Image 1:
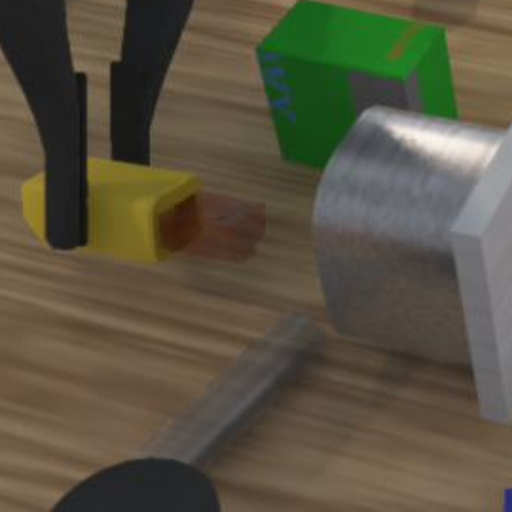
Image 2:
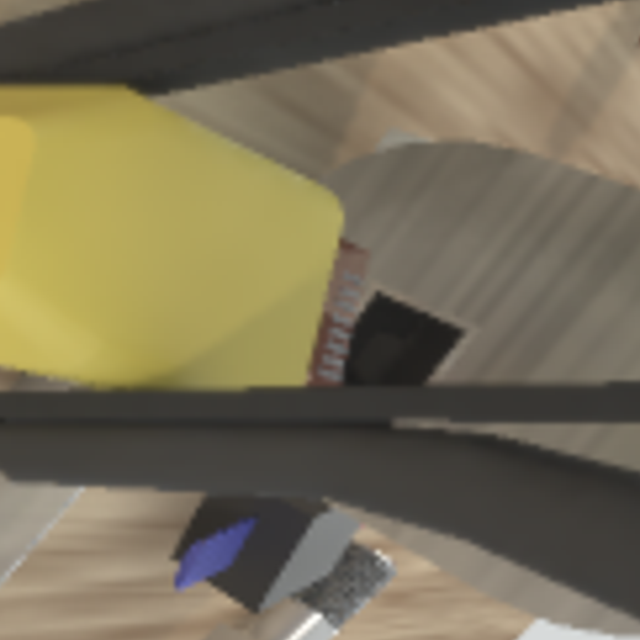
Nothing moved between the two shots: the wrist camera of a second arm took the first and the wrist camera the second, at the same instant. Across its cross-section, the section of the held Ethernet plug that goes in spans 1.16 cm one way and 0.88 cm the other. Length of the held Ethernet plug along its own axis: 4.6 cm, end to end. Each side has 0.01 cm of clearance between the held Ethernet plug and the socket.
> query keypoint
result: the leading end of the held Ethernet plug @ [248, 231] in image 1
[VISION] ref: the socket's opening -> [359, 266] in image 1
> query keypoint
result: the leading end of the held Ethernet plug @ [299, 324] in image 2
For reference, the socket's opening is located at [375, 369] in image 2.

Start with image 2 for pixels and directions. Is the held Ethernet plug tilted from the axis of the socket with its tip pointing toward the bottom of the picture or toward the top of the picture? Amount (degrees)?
down, 3 degrees
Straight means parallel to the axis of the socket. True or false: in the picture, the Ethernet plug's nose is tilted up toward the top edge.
False
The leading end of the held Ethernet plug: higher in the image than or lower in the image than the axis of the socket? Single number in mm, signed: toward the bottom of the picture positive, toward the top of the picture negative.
-1.3
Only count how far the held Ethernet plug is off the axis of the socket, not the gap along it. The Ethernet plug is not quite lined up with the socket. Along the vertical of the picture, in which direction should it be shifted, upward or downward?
Downward
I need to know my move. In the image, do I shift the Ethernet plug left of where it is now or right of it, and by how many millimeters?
Left of it, 1.7 mm
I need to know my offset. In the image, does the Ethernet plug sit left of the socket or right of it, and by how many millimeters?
Right of it, 1.7 mm
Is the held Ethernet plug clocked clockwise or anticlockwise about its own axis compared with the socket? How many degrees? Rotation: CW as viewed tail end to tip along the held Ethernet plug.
anticlockwise, 21 degrees
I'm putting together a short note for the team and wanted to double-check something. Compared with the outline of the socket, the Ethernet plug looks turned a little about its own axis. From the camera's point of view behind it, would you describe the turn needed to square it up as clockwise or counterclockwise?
Clockwise
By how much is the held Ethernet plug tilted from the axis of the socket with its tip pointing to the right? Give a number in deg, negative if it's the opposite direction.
3
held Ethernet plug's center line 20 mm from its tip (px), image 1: [155, 214]
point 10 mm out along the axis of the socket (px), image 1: [309, 255]
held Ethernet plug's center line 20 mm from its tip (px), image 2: [172, 280]
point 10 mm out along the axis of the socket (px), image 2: [335, 360]
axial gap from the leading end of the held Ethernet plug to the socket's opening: 23.5 mm
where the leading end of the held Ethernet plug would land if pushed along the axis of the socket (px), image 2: [398, 352]
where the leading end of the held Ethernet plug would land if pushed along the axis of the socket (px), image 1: [364, 256]
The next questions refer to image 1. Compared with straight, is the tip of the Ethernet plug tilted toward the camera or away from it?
The tip is tilted 3° toward the camera.
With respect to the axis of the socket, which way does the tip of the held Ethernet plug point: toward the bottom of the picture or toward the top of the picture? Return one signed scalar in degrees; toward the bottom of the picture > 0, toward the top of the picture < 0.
-2
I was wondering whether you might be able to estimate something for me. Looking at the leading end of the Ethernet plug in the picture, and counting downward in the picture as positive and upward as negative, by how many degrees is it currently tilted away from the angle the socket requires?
-2°
